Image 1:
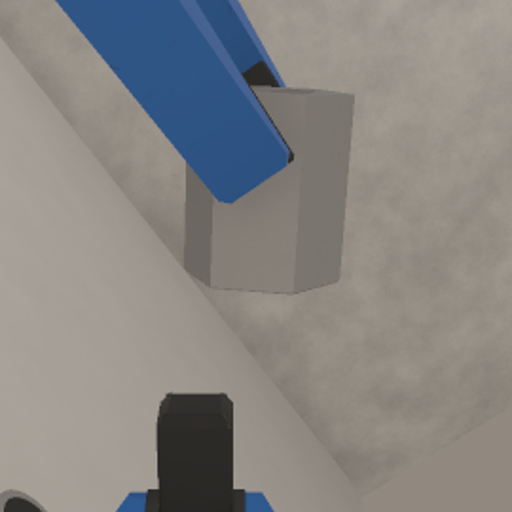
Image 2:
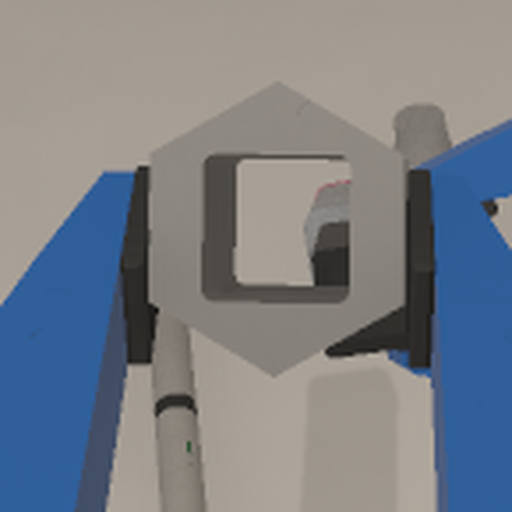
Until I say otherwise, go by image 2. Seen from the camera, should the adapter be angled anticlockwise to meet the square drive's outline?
Yes

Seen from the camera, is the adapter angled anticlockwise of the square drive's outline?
No

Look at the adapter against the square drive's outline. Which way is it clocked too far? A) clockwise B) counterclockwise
A

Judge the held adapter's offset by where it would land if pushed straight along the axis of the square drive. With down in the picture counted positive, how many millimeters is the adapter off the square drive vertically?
-10.0 mm

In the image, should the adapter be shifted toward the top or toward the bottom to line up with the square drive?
Toward the bottom

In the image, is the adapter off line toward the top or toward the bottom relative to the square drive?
Toward the top

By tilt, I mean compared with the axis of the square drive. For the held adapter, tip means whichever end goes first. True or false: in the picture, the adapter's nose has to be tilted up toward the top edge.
True

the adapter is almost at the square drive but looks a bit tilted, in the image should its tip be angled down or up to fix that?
its tip should be angled up.

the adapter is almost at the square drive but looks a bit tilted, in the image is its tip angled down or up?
its tip is angled down.

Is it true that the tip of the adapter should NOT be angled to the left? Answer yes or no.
no

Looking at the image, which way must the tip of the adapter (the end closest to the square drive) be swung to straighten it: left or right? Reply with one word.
left

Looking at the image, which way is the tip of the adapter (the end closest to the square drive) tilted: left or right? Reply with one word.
right

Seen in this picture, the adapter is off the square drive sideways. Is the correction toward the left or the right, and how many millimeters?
Toward the right, 7.9 mm

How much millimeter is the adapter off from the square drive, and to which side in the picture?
7.9 mm to the left
